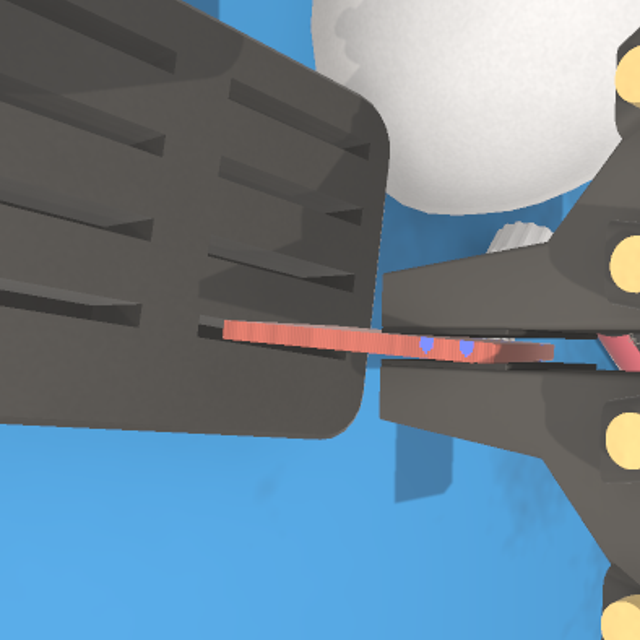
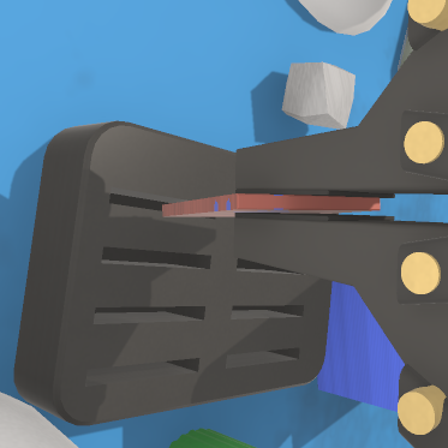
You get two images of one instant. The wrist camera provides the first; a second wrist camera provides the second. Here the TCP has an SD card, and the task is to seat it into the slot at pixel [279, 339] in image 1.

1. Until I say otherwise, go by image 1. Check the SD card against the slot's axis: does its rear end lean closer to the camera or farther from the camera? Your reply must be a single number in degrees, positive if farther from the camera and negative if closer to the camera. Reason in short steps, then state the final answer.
Leading end at (284, 331)
30 mm back along its center line: (511, 351)
If it were straight, that would be at (467, 333)
The difference has a component of 56.6 px farther from the camera
At about 5.76 px/mm, that's 56.6 / 5.76 = 9.8 mm
Its rear end leans asin(9.8 / 30) = 19° that way, so its leading end points closer to the camera
So: 19
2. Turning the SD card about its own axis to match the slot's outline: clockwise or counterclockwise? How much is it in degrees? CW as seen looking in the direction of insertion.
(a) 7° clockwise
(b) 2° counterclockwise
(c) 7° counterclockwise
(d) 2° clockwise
a
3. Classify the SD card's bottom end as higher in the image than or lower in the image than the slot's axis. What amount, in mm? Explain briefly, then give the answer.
Leading end at (284, 331), slot at (279, 339)
Gap along the axis ≈ 9.4 mm
Pushed straight in, it lands at (241, 331)
Its miss has a component of 8.0 px up in the image
Scale that way ≈ 7.31 px/mm
Offset = 8.0 / 7.31 = 1.1 mm
So: Higher, 1.1 mm
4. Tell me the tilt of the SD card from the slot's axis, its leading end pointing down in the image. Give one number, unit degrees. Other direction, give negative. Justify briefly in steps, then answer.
Leading end at (284, 331)
30 mm back along its center line: (511, 351)
If it were straight, that would be at (467, 333)
The difference has a component of 18.3 px down in the image
At about 9.31 px/mm, that's 18.3 / 9.31 = 2.0 mm
Its rear end leans asin(2.0 / 30) = 4° that way, so its leading end points up in the image
So: -4
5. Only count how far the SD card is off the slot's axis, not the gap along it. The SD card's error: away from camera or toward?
Toward the camera.
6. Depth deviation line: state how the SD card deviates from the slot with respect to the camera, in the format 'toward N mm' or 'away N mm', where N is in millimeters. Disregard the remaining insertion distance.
toward 6.0 mm
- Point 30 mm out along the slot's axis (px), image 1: (438, 342)
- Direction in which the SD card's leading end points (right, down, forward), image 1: [-0.94, -0.09, 0.33]
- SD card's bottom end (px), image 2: (224, 211)
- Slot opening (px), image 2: (168, 204)
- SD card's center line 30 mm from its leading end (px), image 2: (307, 203)
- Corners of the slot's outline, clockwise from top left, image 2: (111, 186), (217, 205), (215, 219), (109, 203)
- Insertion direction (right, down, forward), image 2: [-0.78, -0.02, 0.62]
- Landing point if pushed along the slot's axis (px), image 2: (192, 209)
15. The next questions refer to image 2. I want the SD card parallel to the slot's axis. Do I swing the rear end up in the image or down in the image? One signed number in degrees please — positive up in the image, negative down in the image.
-3
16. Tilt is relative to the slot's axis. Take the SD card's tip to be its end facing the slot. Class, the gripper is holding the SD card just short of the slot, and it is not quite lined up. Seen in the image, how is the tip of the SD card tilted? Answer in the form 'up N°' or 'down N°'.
down 3°
